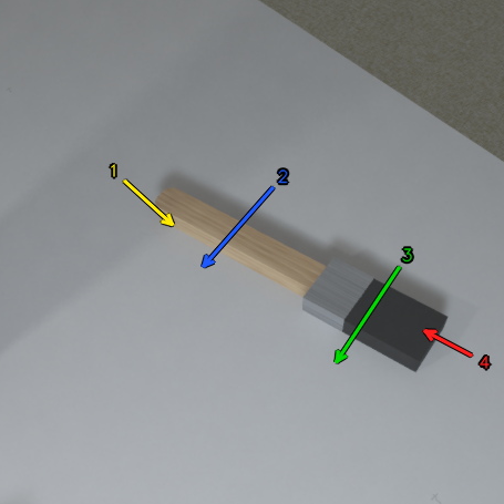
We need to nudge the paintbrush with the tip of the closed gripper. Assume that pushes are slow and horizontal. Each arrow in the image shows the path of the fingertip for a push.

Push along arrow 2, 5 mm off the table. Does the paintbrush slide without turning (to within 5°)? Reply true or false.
false
